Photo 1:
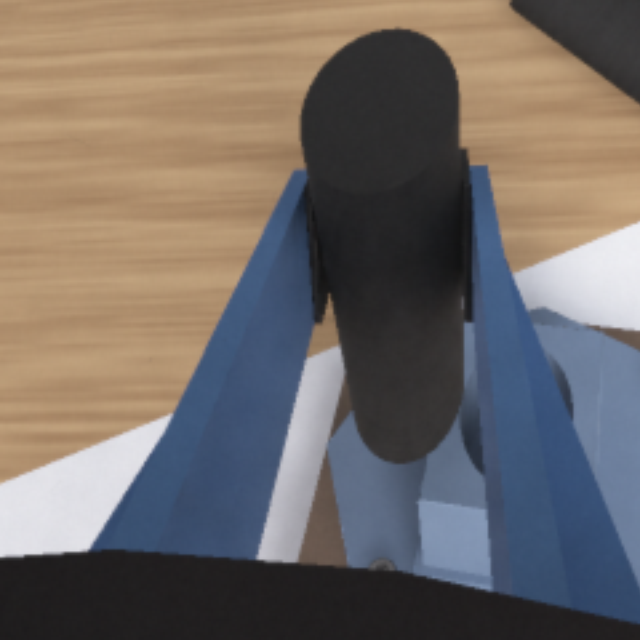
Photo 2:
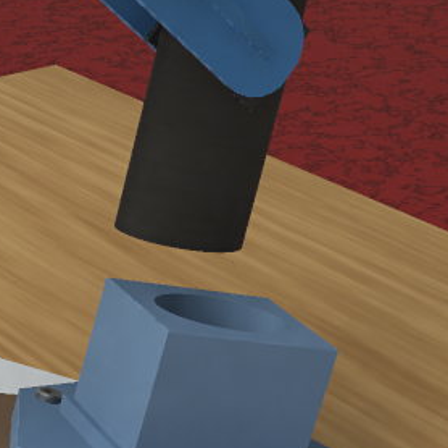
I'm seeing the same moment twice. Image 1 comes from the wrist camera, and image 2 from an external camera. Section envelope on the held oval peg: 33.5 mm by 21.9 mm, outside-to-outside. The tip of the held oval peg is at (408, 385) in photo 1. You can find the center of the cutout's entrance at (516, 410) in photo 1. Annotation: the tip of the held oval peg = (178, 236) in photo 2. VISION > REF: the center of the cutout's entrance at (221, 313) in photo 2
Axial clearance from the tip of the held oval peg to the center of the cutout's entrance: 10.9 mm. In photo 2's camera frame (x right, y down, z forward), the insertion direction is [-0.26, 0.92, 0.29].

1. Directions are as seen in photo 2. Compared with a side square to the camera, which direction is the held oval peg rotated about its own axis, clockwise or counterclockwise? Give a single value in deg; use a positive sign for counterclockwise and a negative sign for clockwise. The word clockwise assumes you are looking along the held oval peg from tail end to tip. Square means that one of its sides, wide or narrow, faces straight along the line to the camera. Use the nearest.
31
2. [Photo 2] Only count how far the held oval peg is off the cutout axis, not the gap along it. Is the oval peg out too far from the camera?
Yes
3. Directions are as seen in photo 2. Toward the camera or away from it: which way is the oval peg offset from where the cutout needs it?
Away
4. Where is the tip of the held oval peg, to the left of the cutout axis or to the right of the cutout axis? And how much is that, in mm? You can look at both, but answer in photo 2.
left, 14.7 mm
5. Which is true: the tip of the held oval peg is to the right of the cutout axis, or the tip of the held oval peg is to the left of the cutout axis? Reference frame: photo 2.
left
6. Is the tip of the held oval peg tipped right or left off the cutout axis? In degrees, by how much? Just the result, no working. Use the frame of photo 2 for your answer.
right, 1 degree
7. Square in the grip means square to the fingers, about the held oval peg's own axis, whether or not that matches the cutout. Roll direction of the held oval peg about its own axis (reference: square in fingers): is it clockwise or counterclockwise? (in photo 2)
clockwise
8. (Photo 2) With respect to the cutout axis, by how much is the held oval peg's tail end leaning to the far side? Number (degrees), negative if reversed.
-1
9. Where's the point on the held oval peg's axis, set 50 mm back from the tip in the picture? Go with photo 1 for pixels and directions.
(392, 226)
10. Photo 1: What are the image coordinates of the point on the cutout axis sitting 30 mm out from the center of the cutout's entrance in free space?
(522, 325)
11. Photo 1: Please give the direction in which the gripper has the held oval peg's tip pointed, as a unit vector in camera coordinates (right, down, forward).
[0.08, 0.67, 0.74]
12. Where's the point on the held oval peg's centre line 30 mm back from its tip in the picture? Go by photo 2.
(209, 114)
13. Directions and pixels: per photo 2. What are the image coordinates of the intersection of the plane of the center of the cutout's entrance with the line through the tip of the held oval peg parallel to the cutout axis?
(166, 278)
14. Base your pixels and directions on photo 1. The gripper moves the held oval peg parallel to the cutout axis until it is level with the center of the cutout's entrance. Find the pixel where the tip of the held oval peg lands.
(411, 414)
